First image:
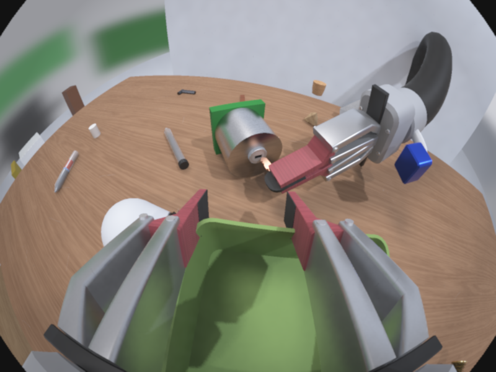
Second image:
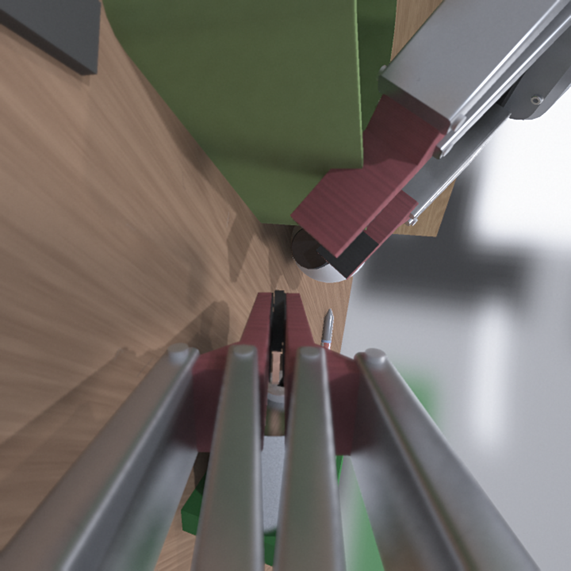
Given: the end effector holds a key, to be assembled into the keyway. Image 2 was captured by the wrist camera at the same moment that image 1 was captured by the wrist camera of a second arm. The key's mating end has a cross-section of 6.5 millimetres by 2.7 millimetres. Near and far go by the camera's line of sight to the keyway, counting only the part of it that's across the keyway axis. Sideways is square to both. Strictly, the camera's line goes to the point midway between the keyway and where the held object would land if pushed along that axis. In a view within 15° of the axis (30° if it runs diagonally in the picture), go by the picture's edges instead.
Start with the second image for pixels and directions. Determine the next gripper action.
Tilt the key's rear end 4.3° away from the viewer, pivoting on its tip. Twist it 18.3° clockwise, as seen from its rear end. Move the key 3 mm to the right and 3 mm away from the viewer. Then slide it straight in.
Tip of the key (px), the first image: (262, 158)
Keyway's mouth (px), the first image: (258, 156)
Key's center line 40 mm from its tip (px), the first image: (284, 188)
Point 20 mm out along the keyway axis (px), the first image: (267, 171)
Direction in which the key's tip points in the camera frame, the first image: [-0.43, -0.71, 0.56]
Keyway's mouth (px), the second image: (283, 382)
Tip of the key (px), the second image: (275, 382)
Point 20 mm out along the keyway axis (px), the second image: (284, 340)
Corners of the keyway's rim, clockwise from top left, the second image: (282, 376), (289, 378), (284, 387), (276, 386)
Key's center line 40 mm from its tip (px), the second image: (279, 295)
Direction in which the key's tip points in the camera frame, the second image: [-0.04, 0.93, 0.37]
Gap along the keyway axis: 1 mm
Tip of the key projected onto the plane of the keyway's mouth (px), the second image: (275, 385)
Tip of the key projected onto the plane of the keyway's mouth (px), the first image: (261, 157)
